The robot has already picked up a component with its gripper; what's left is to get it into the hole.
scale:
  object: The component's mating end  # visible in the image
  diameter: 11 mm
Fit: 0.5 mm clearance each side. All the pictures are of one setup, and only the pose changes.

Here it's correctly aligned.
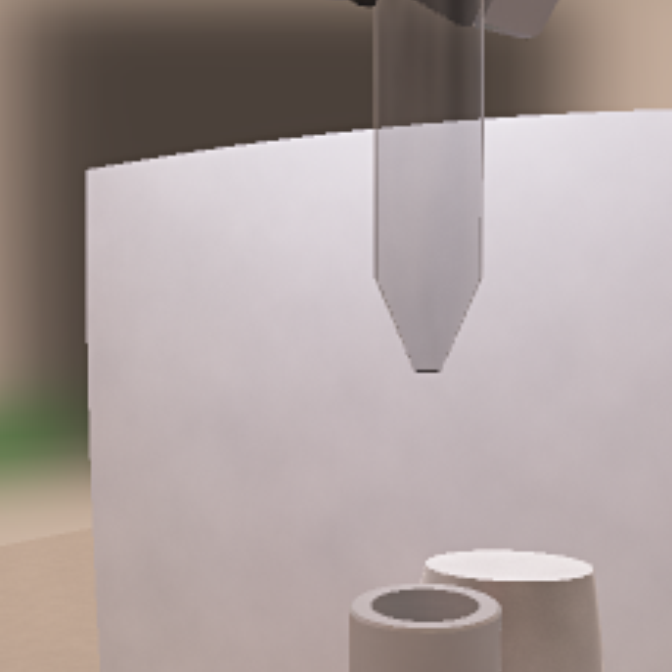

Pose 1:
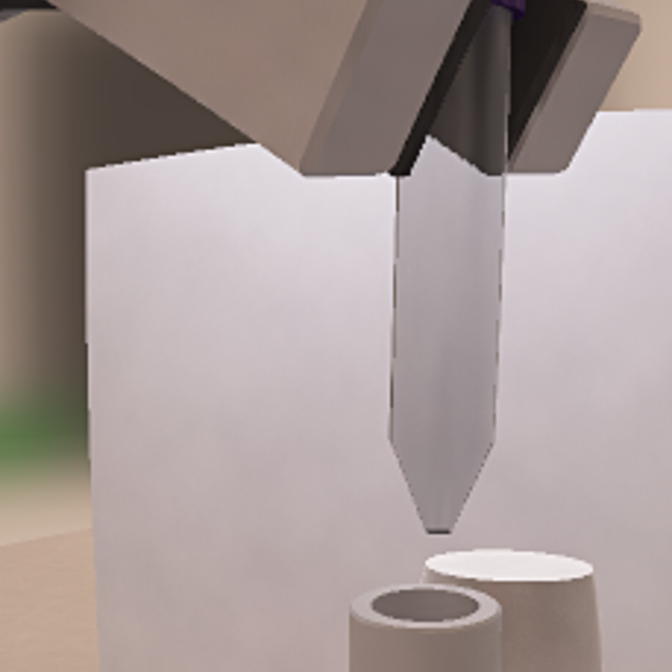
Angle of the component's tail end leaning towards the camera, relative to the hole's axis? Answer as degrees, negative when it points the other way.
-2

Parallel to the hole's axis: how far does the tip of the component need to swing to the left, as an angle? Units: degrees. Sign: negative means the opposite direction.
-2

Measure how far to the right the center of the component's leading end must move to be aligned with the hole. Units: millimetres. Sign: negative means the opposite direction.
-1.3

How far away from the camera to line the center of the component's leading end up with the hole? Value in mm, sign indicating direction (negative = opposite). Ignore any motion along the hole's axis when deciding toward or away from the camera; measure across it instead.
1.2

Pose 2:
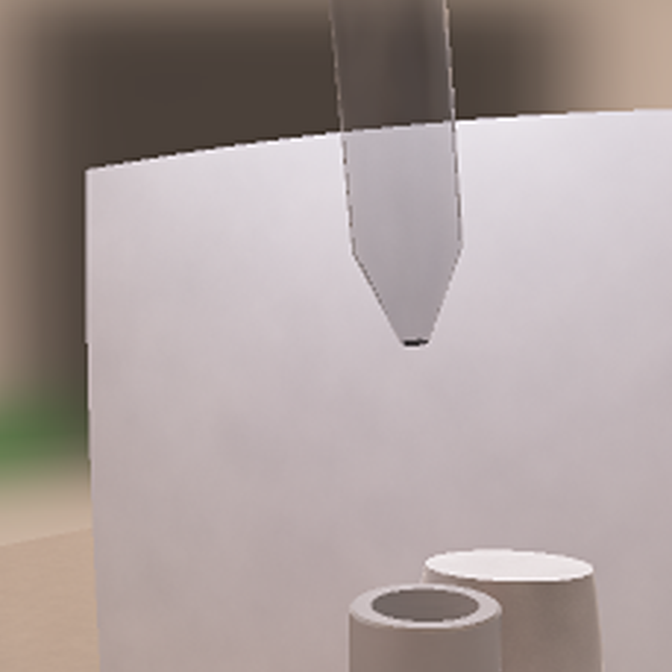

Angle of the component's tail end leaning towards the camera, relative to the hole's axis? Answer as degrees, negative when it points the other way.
8

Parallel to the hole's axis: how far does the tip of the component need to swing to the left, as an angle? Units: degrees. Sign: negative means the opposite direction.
4

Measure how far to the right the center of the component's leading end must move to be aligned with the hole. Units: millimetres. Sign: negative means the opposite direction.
1.3

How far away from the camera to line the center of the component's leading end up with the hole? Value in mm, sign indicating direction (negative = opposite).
1.8
